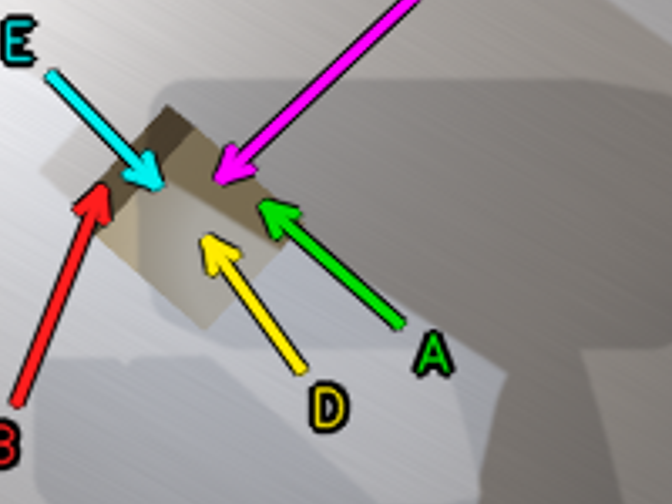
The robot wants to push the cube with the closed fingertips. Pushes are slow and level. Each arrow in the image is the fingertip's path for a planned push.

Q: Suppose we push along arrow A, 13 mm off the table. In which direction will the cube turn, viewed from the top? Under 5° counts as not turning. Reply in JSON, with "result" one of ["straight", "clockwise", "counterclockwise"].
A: {"result": "counterclockwise"}
